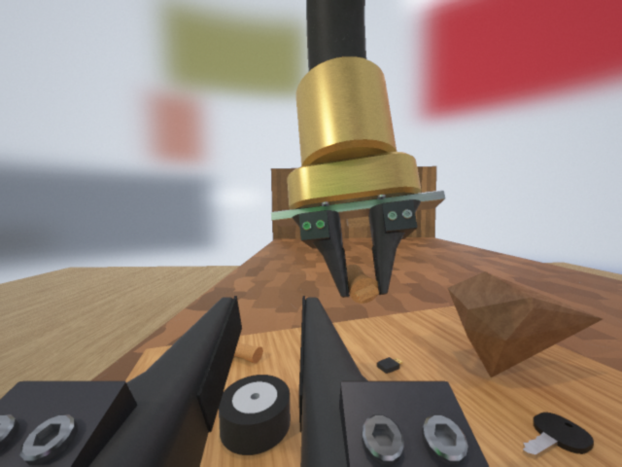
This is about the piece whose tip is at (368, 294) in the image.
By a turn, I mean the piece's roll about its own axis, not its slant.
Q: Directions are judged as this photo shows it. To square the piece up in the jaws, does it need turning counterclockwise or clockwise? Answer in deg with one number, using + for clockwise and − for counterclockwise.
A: +16
